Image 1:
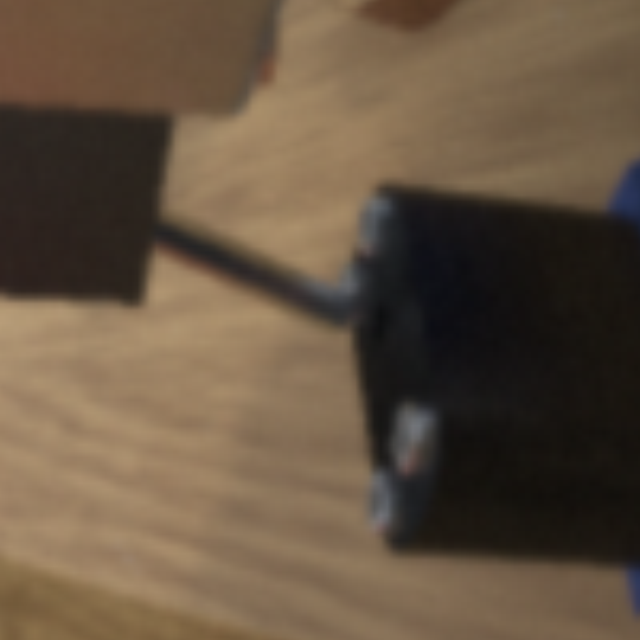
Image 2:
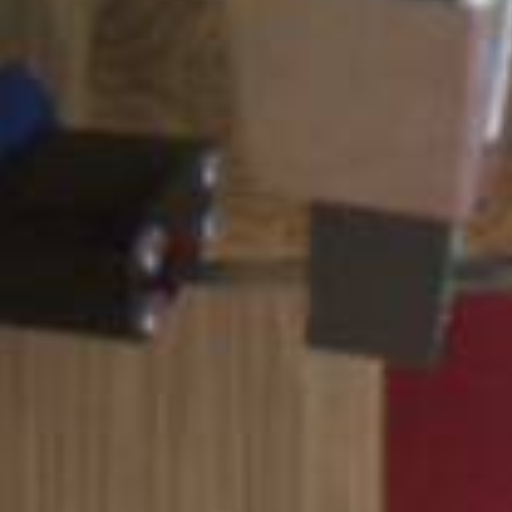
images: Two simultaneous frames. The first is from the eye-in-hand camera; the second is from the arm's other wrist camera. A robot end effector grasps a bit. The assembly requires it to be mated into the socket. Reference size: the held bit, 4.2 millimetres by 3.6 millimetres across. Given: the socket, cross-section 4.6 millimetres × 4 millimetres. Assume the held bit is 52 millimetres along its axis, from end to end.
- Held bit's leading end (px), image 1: (344, 317)
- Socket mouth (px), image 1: (379, 321)
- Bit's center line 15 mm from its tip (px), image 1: (201, 249)
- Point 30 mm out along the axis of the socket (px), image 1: (53, 298)
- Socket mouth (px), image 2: (164, 257)
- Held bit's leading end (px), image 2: (180, 277)
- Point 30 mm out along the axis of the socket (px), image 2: (394, 290)
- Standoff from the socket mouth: 3 mm
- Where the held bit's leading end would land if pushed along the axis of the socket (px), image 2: (159, 275)
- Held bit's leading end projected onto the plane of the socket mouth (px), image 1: (373, 319)
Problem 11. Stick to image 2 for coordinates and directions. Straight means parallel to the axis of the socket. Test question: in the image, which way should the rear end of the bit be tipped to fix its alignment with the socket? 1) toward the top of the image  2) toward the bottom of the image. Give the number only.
2
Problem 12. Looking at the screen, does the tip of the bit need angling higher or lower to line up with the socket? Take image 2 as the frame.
Higher
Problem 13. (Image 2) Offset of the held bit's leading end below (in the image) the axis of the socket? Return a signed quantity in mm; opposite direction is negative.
2
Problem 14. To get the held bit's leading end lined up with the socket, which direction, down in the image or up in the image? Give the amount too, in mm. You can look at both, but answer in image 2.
Up, 2 mm
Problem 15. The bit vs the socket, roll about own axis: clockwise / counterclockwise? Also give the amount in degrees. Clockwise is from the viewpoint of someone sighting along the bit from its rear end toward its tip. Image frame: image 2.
Hard to tell from this view: somewhere between 25° clockwise and 11° counterclockwise. A closer look or another angle would help.
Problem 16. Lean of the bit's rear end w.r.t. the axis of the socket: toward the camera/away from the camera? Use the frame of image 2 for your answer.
Toward
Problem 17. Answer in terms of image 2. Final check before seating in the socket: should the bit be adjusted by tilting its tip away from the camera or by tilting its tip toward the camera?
It should be adjusted by tilting its tip 19° toward the camera.
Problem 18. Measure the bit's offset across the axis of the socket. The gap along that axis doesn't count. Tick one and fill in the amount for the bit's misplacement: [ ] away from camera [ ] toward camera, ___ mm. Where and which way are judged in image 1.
Away from camera, 2 mm
